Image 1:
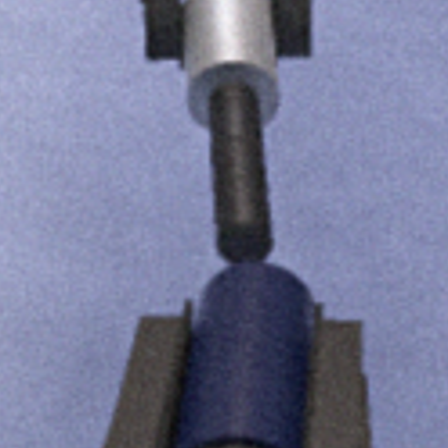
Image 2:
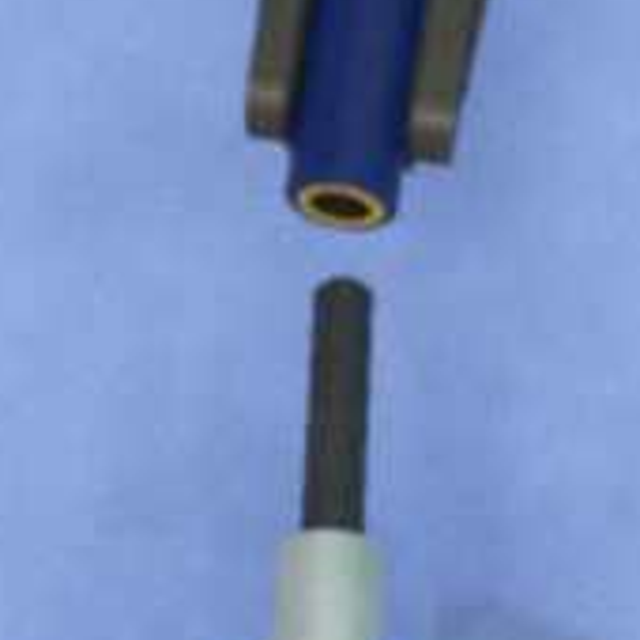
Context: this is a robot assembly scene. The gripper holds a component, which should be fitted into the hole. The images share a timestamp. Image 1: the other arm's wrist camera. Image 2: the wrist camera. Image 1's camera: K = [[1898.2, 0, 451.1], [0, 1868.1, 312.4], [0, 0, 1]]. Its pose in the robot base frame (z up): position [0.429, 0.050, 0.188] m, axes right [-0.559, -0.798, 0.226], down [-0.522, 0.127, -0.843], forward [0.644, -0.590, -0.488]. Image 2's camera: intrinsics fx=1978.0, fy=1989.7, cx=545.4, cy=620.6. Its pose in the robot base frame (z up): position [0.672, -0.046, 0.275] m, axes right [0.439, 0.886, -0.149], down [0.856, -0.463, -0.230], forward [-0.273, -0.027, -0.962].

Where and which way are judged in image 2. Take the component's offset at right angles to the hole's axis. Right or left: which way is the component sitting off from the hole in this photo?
right
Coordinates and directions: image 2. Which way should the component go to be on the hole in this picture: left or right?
left
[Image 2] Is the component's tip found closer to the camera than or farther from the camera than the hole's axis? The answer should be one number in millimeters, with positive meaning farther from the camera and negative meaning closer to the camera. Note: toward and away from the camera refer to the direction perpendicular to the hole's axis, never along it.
-1.7
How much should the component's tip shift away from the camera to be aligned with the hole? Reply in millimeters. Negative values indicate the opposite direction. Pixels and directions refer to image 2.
1.7
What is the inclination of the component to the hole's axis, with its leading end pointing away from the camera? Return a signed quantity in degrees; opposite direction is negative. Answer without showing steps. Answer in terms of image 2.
8
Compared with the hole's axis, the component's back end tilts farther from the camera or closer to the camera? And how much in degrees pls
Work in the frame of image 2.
Closer, 8 degrees
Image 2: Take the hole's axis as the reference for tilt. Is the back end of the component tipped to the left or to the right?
right
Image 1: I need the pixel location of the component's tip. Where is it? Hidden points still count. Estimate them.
(245, 249)
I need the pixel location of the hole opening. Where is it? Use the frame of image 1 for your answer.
(257, 308)
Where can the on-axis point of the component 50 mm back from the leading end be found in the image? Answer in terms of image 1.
(226, 15)
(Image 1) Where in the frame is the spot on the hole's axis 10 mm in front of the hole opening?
(262, 259)
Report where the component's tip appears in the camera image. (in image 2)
(344, 287)
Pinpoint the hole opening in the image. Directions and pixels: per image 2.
(340, 206)
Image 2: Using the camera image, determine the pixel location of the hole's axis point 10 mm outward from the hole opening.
(326, 293)
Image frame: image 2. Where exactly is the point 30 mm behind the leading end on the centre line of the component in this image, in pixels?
(331, 553)
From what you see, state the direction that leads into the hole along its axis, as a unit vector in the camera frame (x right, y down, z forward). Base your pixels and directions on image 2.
[0.12, -0.96, 0.25]
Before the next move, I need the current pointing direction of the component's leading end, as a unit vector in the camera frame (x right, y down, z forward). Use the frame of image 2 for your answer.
[0.01, -0.93, 0.36]
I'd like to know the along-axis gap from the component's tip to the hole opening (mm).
9.7 mm
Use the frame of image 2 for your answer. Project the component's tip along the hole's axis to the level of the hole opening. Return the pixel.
(357, 202)
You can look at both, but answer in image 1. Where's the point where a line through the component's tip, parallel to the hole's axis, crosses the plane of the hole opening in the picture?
(239, 296)
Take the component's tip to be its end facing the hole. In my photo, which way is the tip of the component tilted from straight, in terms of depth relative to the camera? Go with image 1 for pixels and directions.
Away from the camera
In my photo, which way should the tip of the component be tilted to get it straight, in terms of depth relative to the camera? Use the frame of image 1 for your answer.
Toward the camera
